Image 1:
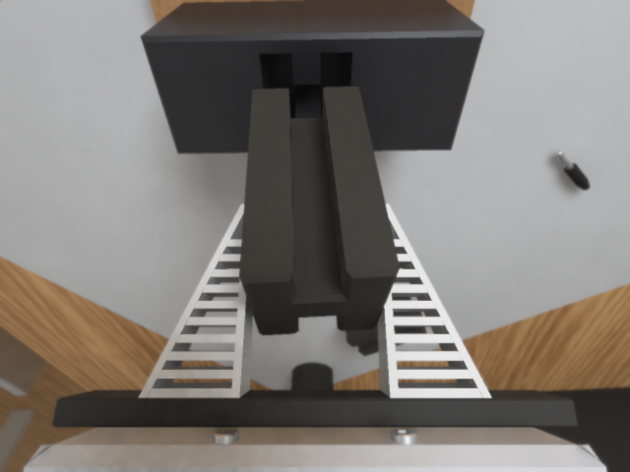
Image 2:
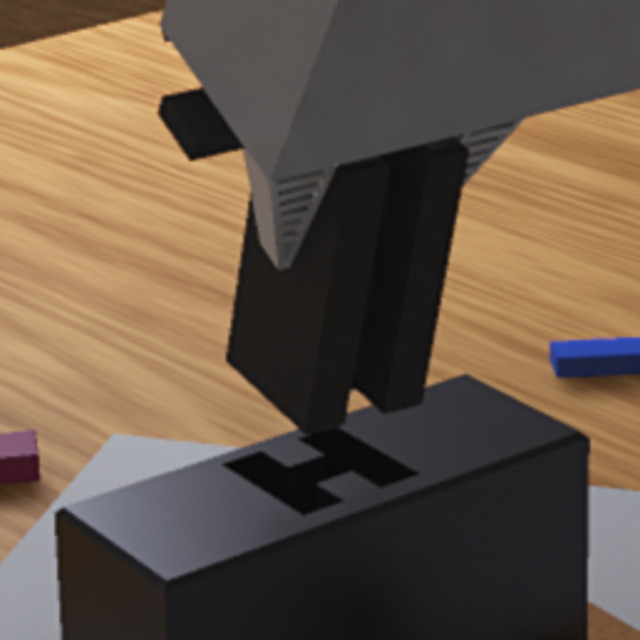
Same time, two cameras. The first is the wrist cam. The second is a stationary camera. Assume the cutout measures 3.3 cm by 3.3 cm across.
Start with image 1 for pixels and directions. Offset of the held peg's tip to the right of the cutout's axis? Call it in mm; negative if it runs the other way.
0.1
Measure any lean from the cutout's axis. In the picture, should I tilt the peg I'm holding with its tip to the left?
No
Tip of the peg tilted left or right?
Left
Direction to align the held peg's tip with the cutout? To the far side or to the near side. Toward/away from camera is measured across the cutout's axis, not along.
near side
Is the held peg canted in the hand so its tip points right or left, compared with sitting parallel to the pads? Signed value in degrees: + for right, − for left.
-3
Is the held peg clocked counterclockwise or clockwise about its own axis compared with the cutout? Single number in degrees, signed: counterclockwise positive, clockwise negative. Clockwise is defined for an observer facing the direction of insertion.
-1
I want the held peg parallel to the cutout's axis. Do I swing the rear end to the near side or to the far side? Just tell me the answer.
near side
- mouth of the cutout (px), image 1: [307, 99]
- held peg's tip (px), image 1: [306, 129]
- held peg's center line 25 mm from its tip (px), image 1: [310, 181]
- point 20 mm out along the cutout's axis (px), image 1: [306, 123]
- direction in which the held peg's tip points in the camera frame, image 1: [-0.06, -0.82, 0.58]
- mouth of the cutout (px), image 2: [320, 469]
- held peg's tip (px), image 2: [322, 386]
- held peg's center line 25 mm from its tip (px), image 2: [338, 291]
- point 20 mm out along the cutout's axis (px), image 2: [318, 388]
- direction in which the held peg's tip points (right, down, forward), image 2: [-0.15, 0.91, 0.40]
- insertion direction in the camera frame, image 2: [0.01, 0.96, 0.28]
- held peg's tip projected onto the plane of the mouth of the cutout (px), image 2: [324, 471]
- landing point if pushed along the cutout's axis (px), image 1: [307, 103]
